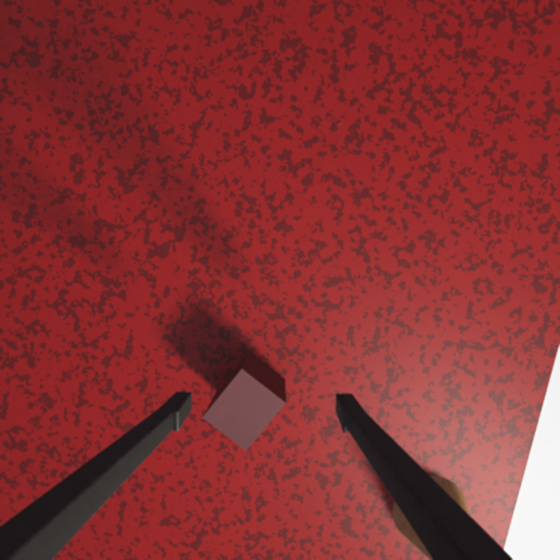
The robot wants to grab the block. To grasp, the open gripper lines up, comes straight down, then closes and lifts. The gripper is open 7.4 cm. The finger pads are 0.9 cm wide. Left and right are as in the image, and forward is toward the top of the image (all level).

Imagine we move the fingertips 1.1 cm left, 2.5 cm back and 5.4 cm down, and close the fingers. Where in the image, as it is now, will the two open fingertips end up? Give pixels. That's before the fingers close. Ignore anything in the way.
(202, 396) and (305, 397)

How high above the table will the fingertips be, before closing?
0.8 cm

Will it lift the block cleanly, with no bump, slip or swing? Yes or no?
Yes

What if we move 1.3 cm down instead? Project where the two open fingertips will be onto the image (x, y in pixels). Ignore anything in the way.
(199, 388) and (331, 390)

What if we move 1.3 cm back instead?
(192, 423) and (335, 425)
